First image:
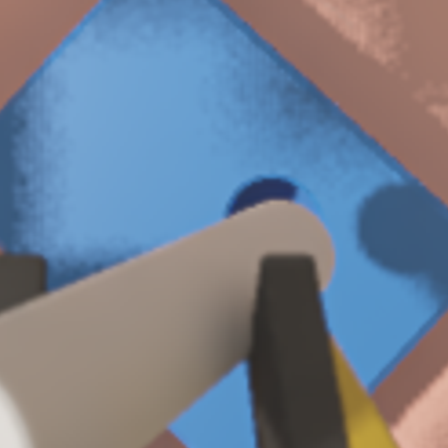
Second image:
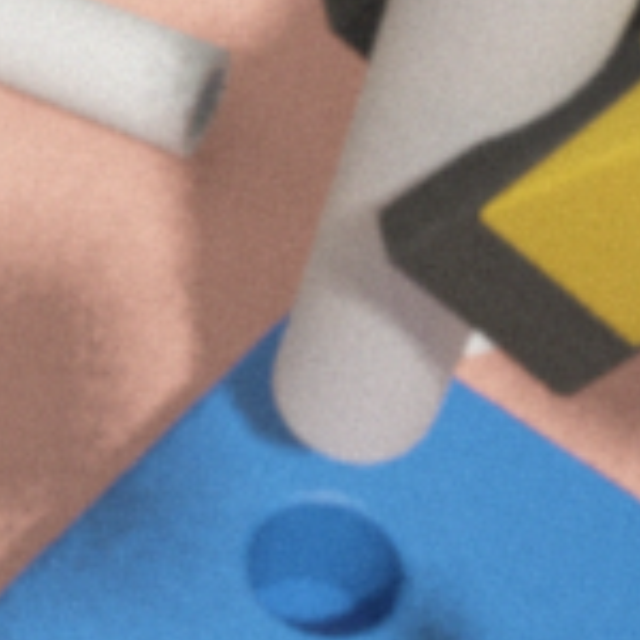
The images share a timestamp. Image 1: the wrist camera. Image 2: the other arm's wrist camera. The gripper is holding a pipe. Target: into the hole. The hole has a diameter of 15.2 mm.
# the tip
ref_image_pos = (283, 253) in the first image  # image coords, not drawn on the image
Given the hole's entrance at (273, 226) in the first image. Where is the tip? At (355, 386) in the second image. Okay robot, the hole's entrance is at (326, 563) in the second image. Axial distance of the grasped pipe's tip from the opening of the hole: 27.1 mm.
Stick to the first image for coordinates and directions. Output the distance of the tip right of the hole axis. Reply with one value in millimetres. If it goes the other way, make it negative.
2
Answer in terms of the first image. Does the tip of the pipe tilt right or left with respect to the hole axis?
Right
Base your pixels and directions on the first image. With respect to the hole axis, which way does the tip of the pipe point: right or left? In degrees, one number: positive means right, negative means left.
13.4
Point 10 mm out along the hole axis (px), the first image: (272, 235)
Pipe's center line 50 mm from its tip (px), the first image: (157, 331)
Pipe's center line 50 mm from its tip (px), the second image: (456, 132)
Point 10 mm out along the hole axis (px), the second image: (337, 507)
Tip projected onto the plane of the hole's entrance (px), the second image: (322, 545)
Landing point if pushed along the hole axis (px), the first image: (285, 225)
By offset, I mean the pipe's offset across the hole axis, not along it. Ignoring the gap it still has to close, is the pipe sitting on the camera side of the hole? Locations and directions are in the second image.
No
